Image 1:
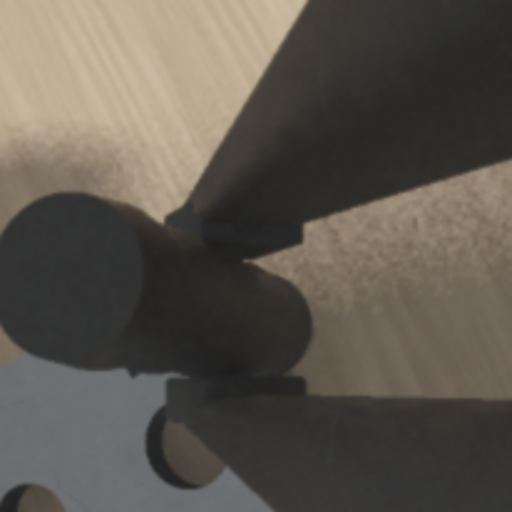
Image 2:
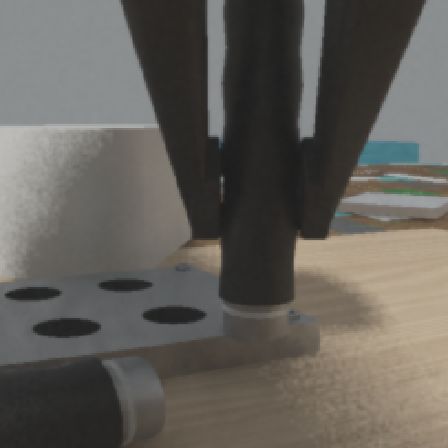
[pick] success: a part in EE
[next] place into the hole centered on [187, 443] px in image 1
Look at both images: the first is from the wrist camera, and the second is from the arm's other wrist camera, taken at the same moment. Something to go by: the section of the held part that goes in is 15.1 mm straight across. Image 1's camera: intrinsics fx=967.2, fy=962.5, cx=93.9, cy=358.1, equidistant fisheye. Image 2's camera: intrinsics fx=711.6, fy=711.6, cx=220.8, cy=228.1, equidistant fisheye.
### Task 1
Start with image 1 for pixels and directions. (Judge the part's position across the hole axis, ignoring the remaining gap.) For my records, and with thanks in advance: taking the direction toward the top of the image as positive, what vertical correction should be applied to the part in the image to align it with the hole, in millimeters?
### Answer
-19.6 mm
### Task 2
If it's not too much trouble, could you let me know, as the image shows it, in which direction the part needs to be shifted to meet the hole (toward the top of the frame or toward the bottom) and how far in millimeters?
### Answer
Toward the bottom of the frame, 19.6 mm
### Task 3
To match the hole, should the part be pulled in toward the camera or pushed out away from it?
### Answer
Pushed out
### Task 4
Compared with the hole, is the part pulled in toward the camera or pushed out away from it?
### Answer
Pulled in
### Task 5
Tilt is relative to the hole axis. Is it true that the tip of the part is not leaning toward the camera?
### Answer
Yes
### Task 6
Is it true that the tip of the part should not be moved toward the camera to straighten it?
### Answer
No
